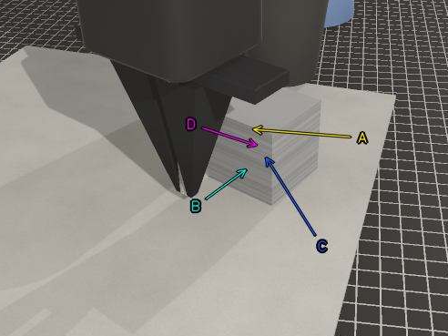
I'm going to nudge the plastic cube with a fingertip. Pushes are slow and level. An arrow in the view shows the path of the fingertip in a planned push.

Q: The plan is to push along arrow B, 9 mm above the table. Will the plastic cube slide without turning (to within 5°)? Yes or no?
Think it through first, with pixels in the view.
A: The push goes from (206, 198) to (245, 170).
In the view, it goes mostly right.
The center of mass is at (263, 139). Projected to the push's height, it's at (263, 156).
The push's line passes through the center of mass.
Pushing right, through the center of mass, slides it with almost no turn.
Answer: Yes
